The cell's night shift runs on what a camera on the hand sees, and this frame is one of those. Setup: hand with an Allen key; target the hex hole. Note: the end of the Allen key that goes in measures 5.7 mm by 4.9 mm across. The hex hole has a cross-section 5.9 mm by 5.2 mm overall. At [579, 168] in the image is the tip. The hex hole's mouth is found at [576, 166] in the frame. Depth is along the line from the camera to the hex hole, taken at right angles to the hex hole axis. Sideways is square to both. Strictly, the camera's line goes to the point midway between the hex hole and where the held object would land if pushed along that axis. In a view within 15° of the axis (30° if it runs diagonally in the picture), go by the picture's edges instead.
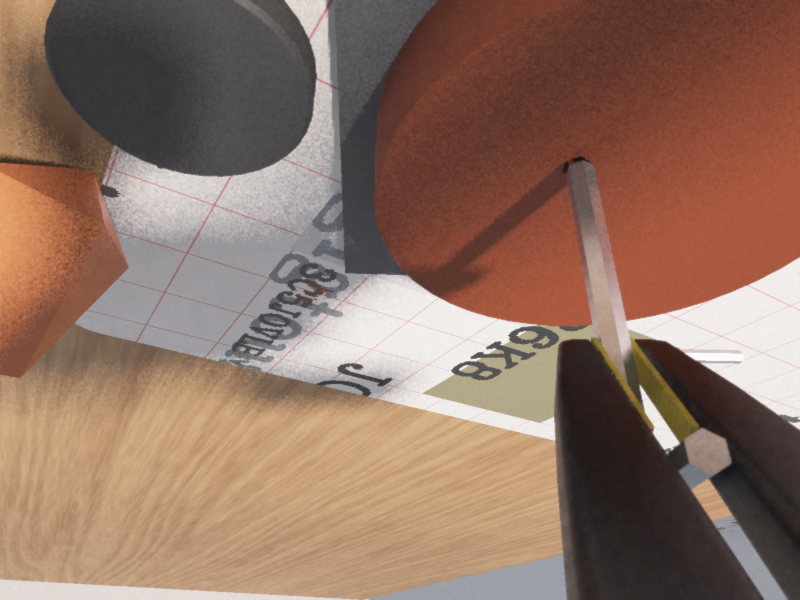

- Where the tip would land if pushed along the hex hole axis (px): [578, 163]
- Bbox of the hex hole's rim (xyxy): [562, 157, 590, 176]
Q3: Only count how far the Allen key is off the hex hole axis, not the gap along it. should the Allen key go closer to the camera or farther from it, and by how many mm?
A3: farther from the camera, 1.0 mm
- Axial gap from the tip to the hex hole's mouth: 1.6 mm
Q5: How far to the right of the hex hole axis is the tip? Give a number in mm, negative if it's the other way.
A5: 0.5
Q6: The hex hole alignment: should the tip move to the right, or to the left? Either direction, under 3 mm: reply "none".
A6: none
